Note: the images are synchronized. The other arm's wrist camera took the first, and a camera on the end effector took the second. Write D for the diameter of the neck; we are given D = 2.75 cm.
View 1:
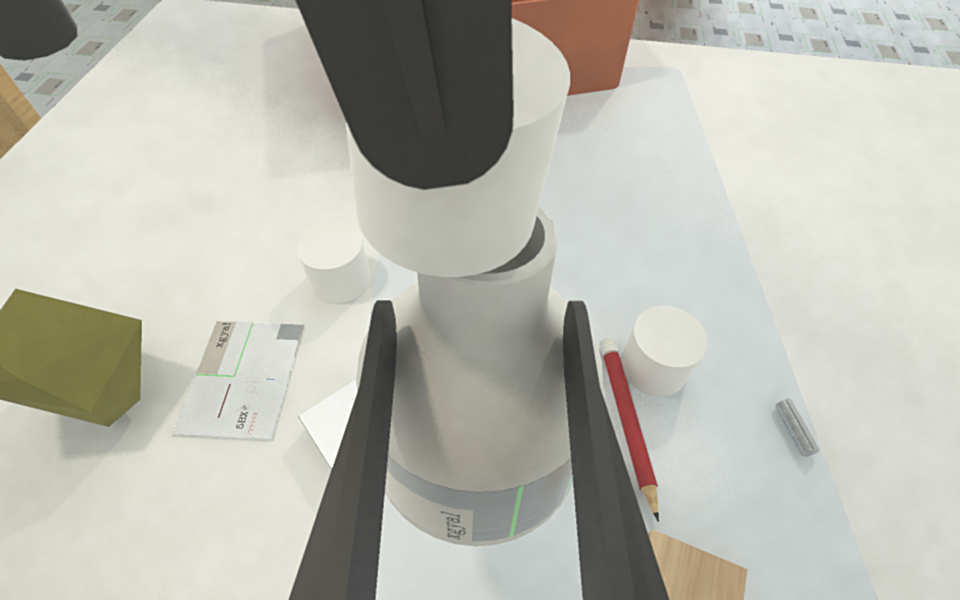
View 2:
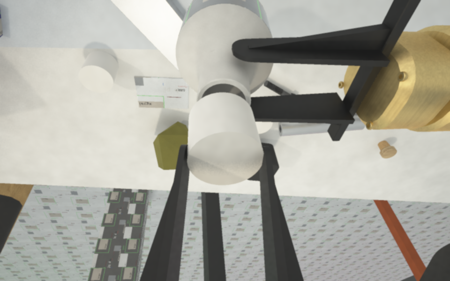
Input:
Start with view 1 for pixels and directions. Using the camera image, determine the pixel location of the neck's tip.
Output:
(486, 231)
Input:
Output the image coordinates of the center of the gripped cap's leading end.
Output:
(446, 208)
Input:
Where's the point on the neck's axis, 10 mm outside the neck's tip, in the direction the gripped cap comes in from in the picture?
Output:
(488, 188)
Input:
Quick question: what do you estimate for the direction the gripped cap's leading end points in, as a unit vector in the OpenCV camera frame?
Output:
[-0.10, 0.59, 0.80]
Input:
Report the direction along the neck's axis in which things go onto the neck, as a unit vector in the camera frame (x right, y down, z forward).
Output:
[-0.03, 0.67, 0.75]
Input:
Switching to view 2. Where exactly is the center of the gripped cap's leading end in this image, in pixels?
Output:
(221, 119)
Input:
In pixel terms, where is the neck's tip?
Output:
(223, 102)
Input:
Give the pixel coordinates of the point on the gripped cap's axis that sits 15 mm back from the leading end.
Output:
(223, 139)
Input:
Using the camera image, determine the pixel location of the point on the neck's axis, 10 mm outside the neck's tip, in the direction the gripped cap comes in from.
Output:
(223, 115)
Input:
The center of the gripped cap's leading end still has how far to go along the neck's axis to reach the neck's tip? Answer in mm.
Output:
4.7 mm
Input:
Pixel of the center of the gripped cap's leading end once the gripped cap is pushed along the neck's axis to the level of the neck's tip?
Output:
(221, 113)
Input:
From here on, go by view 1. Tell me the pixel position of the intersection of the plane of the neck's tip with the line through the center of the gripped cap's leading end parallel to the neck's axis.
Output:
(447, 228)
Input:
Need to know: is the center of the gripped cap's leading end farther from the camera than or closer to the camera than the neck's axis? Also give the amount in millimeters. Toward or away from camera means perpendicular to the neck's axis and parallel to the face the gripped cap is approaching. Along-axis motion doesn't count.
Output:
0.7 mm farther
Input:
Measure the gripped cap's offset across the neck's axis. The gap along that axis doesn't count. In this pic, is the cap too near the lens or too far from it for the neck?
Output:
Too far
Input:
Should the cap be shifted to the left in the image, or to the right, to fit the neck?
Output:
It should be shifted to the right.
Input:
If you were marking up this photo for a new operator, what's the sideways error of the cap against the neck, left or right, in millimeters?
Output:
Left, 7.5 mm
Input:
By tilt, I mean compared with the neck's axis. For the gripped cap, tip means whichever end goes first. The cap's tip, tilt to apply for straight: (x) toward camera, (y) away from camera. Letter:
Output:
x
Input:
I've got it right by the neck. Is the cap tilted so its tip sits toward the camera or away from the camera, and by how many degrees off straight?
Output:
Tip away from the camera, 5°
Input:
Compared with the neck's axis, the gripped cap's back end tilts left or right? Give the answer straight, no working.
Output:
Right
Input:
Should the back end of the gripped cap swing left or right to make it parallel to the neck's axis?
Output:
Left
